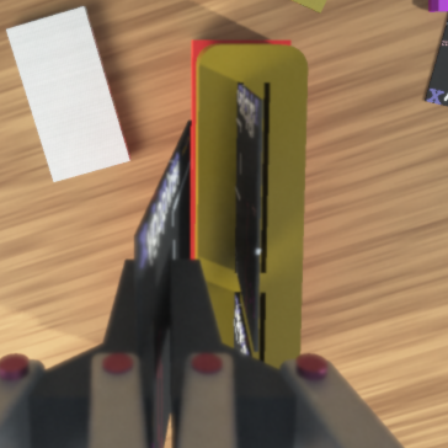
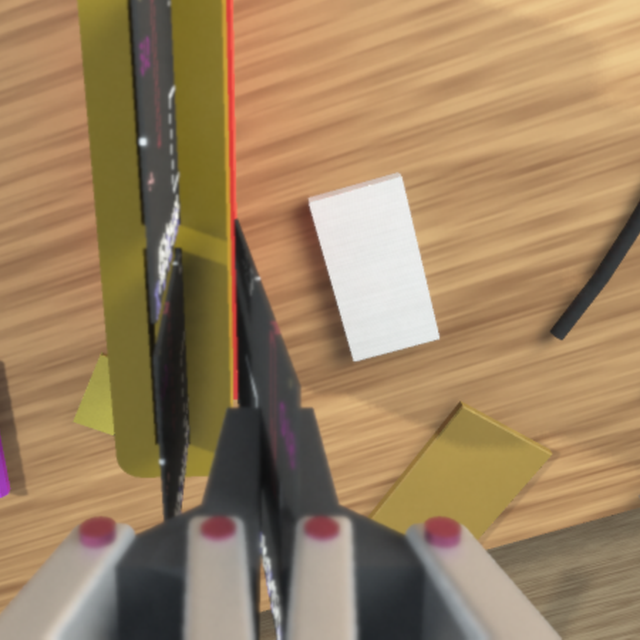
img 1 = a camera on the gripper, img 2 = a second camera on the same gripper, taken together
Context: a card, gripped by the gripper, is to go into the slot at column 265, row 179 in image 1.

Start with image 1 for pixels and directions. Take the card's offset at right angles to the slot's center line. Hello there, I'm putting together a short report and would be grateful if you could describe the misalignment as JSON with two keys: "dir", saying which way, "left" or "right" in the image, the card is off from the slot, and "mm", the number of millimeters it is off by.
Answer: {"dir": "left", "mm": 21.2}

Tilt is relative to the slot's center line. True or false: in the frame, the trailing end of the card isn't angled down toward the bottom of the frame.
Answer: False

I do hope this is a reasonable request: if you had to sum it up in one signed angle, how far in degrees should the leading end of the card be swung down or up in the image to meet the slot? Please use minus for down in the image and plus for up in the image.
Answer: -5°

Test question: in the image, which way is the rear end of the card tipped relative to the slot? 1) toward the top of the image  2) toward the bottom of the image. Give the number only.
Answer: 2

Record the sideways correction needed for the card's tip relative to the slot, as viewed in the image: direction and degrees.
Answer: Left, 6°

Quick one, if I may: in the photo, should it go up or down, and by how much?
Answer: Up, 9.0 mm

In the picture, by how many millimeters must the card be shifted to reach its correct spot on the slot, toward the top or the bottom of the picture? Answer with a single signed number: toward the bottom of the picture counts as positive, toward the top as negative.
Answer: -9.0 mm
